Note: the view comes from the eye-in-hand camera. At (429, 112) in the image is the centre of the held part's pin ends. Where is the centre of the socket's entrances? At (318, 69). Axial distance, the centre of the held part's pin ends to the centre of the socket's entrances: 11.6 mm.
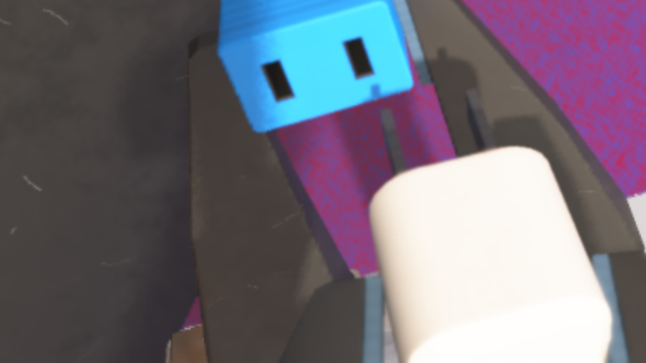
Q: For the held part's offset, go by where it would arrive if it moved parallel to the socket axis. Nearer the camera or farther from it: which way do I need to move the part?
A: Nearer the camera.

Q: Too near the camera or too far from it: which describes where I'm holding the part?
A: Too far from it.

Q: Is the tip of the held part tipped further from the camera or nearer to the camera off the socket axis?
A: nearer

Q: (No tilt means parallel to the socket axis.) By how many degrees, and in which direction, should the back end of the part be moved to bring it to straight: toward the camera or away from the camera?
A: 5°, toward the camera

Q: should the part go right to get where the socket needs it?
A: no

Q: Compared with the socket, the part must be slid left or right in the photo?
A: Left

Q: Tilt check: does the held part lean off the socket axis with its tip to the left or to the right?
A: left

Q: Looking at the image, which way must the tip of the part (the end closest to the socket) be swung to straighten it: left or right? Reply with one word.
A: right

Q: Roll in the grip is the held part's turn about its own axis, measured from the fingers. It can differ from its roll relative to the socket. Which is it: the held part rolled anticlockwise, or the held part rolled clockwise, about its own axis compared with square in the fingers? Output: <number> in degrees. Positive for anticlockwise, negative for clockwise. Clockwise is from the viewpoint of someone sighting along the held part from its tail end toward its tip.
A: -1

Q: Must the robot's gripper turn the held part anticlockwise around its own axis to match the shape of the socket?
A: yes

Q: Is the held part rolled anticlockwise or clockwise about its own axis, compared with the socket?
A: clockwise

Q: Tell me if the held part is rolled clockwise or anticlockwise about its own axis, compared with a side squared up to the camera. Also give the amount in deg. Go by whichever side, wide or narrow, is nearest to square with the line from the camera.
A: clockwise, 8 deg
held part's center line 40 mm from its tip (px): (504, 353)
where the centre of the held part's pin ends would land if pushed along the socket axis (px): (419, 63)
